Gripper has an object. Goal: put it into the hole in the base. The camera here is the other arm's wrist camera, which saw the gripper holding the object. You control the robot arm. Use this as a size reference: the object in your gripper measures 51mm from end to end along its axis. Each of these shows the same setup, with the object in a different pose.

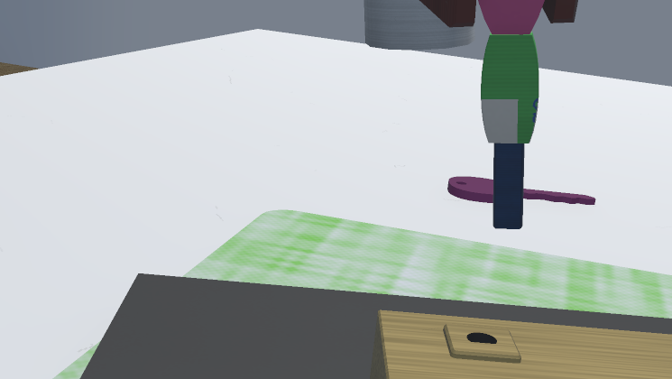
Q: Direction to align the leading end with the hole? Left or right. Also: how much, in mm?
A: Left, 1 mm
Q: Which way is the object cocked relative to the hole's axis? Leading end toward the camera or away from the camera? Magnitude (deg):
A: Away, 3°
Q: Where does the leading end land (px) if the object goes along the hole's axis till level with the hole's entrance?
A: (488, 341)

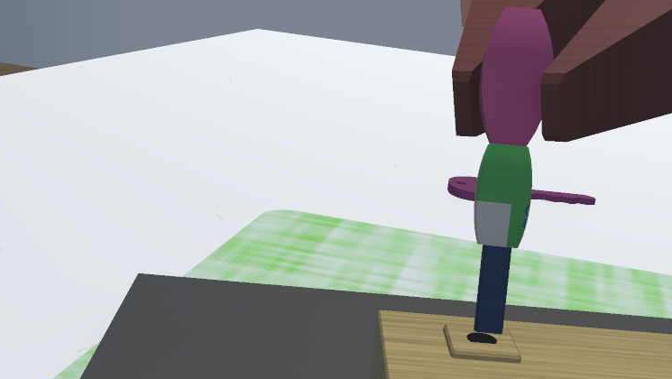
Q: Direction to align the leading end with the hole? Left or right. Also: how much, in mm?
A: Left, 1 mm
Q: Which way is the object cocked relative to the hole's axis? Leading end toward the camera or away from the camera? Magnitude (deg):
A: Toward, 16°
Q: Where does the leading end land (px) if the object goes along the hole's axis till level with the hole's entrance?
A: (485, 348)

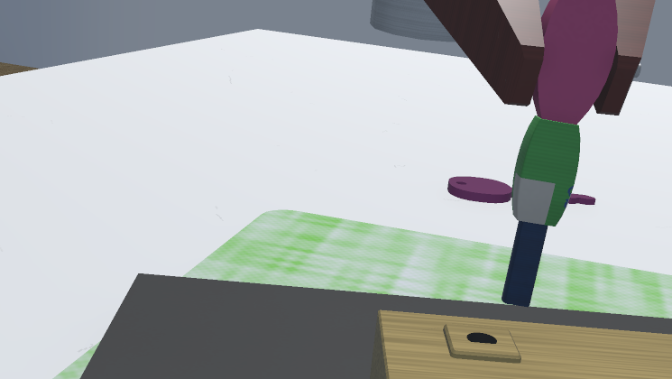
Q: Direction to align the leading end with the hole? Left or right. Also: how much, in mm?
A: Left, 4 mm
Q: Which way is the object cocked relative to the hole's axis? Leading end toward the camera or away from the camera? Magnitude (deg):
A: Toward, 4°
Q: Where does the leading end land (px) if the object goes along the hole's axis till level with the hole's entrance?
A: (508, 344)

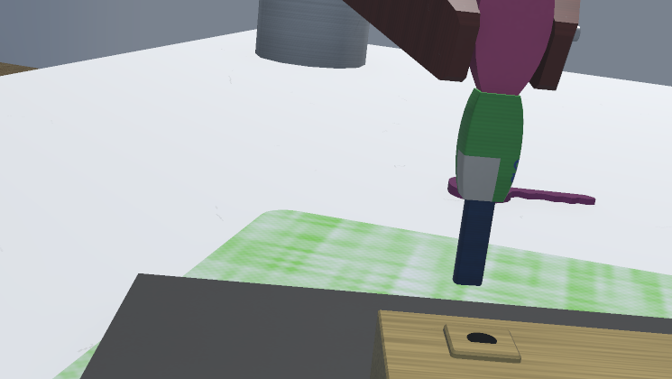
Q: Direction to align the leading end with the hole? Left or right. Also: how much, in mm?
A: Right, 4 mm
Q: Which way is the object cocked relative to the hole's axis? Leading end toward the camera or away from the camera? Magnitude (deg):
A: 0°
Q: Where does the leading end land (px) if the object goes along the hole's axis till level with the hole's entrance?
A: (456, 348)

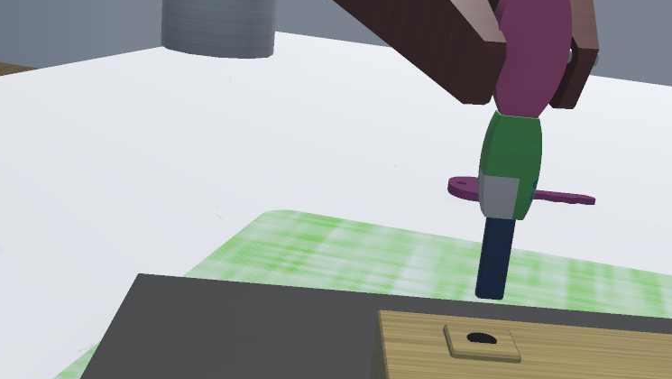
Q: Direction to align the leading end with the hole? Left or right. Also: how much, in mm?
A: 0 mm
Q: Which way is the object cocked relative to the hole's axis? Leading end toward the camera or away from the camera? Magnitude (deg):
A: 0°
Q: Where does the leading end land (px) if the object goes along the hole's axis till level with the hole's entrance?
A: (481, 339)

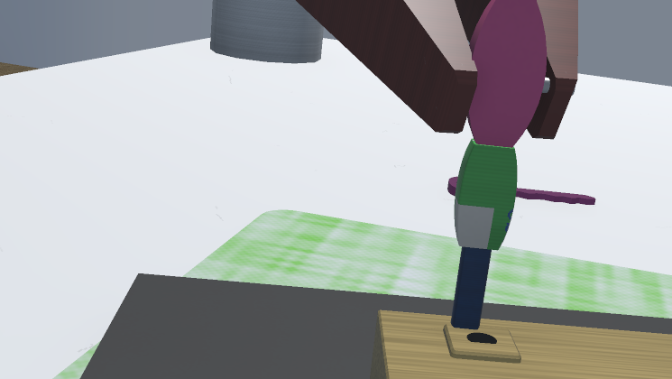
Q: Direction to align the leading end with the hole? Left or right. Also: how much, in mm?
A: Right, 3 mm
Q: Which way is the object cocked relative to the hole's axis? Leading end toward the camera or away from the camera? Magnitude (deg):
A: 0°
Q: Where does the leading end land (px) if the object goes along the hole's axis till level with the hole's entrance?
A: (461, 345)

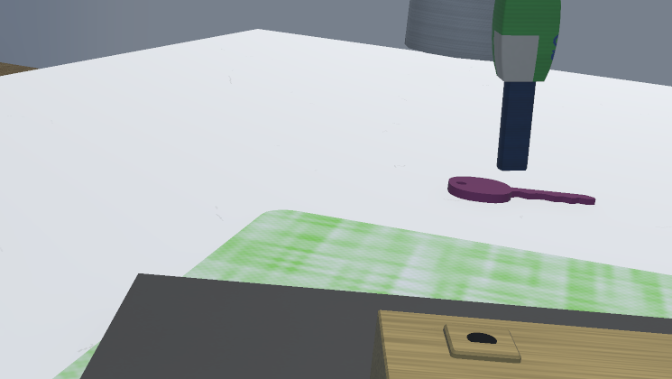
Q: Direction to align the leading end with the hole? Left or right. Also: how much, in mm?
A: 0 mm
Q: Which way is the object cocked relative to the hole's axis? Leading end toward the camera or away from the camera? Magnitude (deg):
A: Away, 5°
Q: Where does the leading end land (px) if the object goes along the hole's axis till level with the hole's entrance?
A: (483, 342)
